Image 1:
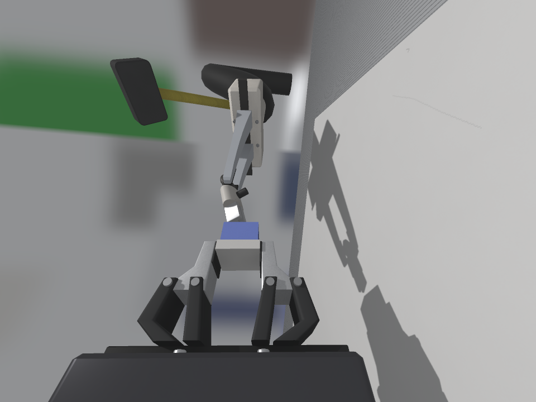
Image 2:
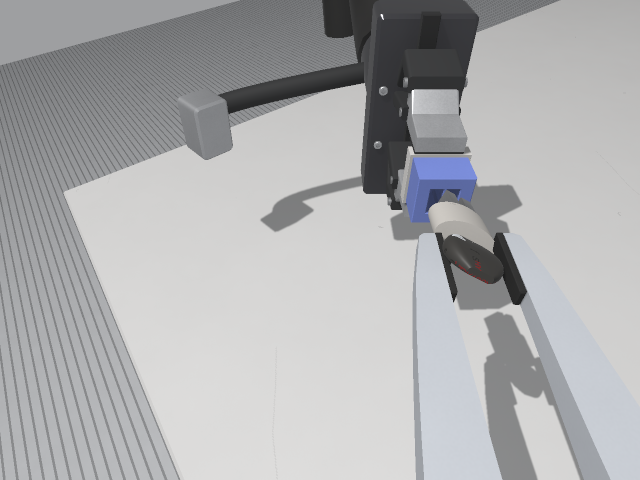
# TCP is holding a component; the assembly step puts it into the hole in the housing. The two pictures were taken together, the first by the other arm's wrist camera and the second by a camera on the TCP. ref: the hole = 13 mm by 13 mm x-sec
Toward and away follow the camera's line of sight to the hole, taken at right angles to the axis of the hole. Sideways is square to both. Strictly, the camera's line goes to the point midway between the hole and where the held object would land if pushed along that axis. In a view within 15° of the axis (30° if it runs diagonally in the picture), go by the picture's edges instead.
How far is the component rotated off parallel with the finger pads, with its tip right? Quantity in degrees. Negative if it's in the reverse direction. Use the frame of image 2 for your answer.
6
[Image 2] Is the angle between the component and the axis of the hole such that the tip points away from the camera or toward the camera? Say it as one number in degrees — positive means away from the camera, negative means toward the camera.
17
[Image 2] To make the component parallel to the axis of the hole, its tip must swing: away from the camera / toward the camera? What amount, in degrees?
17 degrees toward
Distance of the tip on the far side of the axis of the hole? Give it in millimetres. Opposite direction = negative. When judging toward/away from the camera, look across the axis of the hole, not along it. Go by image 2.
-5.0
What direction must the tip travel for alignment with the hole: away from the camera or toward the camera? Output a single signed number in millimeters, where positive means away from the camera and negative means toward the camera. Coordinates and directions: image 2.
5.0
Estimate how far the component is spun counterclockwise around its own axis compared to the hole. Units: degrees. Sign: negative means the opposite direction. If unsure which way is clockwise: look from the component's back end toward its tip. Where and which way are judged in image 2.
-25
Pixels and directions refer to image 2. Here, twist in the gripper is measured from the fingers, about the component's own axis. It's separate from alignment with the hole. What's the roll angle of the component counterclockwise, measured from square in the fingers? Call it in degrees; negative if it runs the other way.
-26
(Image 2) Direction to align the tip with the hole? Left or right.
Left
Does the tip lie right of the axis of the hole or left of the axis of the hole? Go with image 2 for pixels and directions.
Right
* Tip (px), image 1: (236, 222)
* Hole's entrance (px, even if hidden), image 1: (242, 232)
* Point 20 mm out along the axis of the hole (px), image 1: (244, 213)
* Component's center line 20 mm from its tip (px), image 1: (232, 204)
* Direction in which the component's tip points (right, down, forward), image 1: [0.28, 0.72, -0.63]
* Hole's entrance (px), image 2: (442, 201)
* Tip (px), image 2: (450, 206)
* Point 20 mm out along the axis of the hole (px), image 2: (452, 231)
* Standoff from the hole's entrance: 10.3 mm
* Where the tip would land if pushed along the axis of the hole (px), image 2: (445, 191)
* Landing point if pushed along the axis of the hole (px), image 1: (235, 232)
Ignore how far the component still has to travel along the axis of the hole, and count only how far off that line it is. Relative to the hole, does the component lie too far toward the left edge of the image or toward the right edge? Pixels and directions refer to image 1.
It lies too far toward the left edge.
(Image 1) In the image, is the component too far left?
Yes
